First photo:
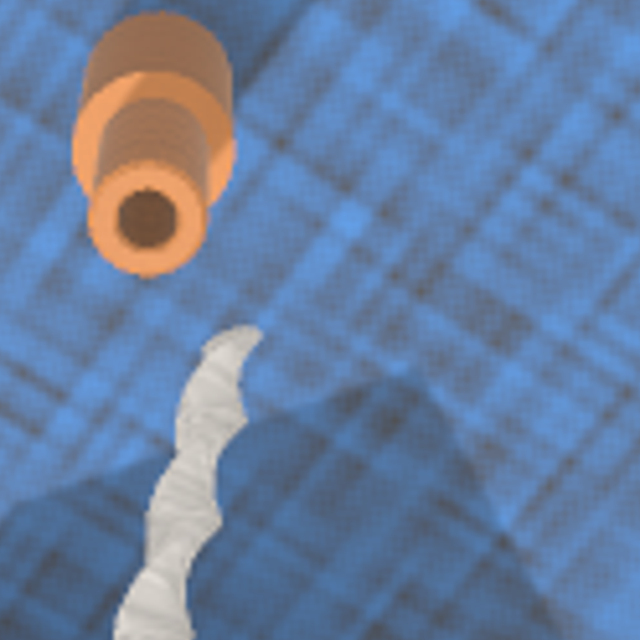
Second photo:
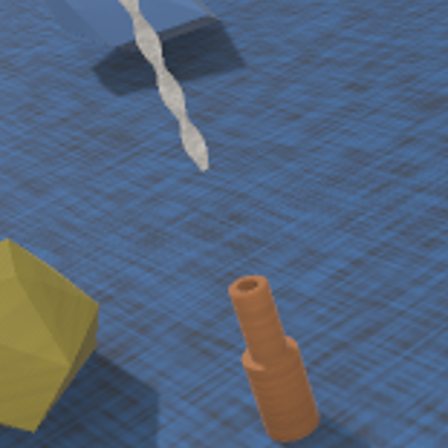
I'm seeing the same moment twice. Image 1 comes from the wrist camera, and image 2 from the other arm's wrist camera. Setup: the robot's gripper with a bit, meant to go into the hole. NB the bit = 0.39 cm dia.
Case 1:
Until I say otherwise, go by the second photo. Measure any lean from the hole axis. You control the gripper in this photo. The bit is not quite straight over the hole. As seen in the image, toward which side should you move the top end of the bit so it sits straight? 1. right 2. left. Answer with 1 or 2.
1
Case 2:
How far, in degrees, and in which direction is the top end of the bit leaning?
6.1° to the left
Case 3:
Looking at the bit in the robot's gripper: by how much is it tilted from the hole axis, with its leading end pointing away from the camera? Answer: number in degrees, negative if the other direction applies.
-12.8
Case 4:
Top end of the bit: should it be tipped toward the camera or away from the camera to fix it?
toward
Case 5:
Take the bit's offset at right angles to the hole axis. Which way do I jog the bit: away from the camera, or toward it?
away
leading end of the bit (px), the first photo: [231, 342]
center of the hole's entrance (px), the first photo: [147, 220]
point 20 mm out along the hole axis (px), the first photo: [140, 318]
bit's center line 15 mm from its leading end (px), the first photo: [192, 490]
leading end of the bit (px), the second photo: [204, 168]
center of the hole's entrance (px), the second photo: [247, 284]
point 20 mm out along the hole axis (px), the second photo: [219, 198]
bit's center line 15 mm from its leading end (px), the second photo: [170, 91]
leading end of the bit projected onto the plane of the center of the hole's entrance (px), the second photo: [247, 299]
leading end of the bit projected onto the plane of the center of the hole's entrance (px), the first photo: [228, 194]
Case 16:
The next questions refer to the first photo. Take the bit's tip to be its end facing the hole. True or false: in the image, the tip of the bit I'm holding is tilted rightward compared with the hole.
True
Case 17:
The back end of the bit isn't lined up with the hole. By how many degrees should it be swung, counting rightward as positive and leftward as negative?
+8.2°
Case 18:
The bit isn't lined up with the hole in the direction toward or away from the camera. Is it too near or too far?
Too near
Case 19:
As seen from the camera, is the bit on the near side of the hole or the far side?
near
